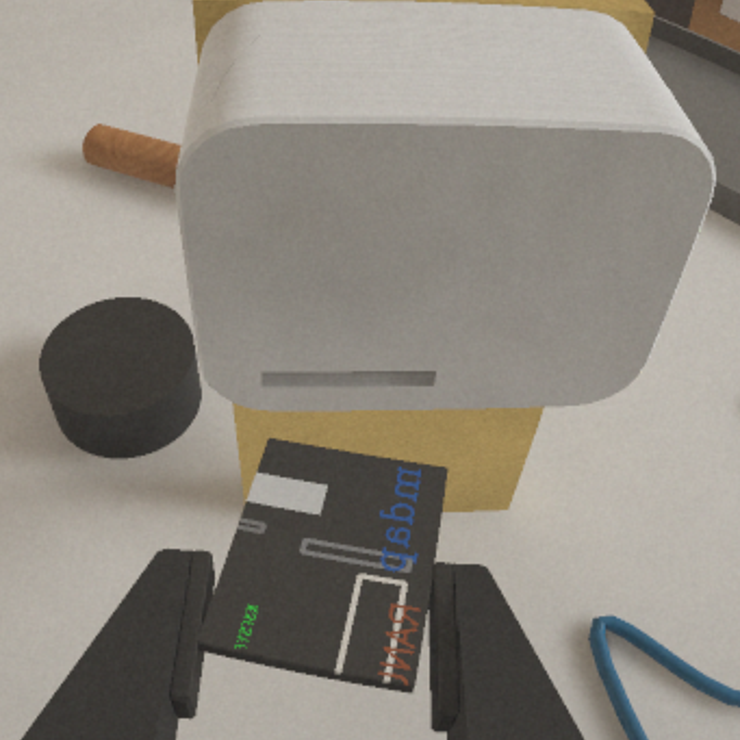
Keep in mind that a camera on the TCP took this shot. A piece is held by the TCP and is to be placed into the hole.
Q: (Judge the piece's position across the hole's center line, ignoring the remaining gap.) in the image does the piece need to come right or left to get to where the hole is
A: left
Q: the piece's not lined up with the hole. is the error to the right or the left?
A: to the right
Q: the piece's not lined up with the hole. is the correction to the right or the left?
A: to the left
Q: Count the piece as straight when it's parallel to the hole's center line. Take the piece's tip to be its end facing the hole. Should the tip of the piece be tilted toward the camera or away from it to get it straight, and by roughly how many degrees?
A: Toward the camera, 8°
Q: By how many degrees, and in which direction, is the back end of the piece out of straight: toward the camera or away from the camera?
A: 8°, toward the camera
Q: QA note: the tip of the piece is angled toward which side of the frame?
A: Right
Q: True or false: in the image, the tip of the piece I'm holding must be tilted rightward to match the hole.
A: False
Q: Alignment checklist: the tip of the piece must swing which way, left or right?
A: left
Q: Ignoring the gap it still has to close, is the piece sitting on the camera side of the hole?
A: Yes
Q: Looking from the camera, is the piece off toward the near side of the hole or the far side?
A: Near side
